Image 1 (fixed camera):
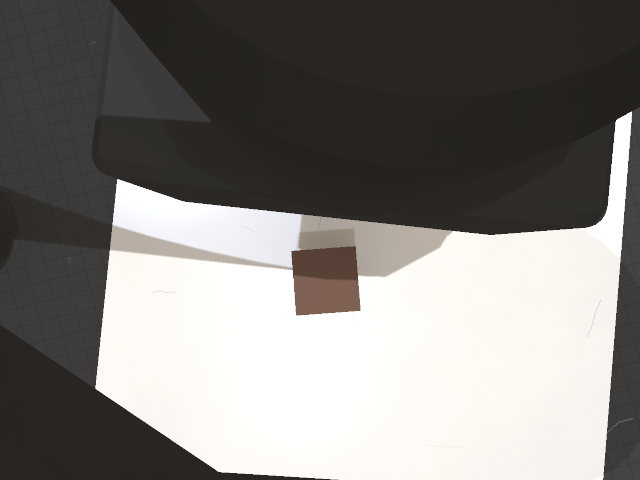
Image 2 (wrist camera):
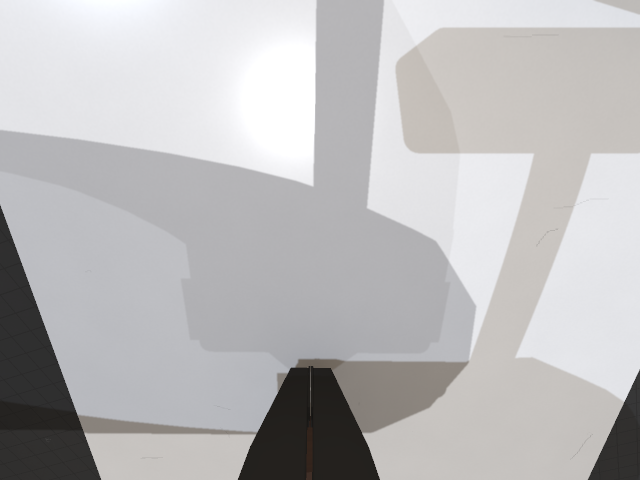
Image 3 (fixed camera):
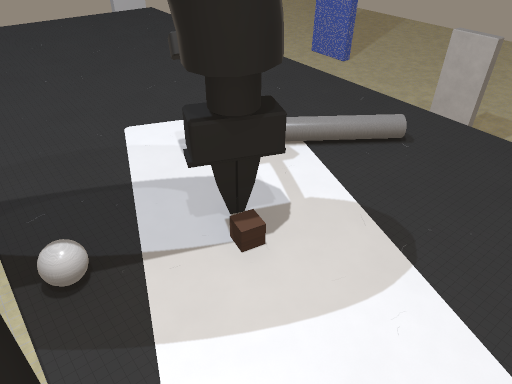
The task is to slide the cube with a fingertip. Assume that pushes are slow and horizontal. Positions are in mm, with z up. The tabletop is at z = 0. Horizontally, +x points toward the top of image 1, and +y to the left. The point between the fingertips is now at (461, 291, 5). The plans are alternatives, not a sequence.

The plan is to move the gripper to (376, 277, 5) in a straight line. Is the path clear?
No

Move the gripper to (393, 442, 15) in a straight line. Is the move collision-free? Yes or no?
Yes

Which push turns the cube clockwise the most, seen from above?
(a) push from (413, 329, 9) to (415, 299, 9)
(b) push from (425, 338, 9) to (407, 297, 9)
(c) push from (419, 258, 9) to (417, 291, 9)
(c)

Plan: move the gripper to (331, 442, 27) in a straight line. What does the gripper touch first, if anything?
The cube
